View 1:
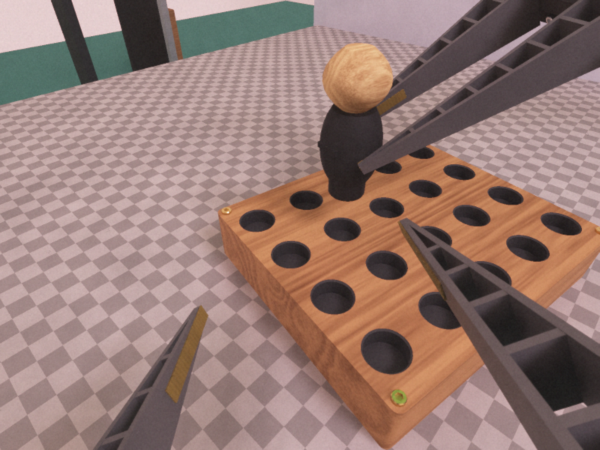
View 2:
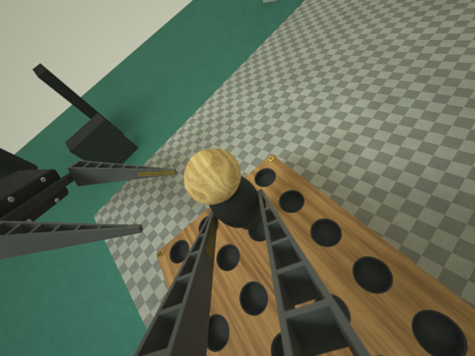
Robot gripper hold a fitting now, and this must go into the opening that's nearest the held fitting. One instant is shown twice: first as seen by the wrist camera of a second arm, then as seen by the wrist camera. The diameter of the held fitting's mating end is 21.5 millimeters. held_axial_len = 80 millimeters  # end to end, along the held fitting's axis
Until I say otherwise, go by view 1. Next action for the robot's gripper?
It's lined up and straight, so push it straight in.
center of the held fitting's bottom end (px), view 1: (346, 191)
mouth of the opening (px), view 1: (342, 228)
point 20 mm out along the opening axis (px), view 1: (344, 203)
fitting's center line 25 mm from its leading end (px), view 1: (349, 153)
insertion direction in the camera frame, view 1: [0.00, 0.77, 0.64]
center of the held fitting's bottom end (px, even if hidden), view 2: (249, 217)
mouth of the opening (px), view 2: (260, 228)
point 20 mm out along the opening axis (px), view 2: (253, 221)
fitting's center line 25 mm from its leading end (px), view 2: (238, 205)
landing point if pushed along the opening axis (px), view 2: (260, 228)
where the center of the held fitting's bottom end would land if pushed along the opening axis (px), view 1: (342, 228)
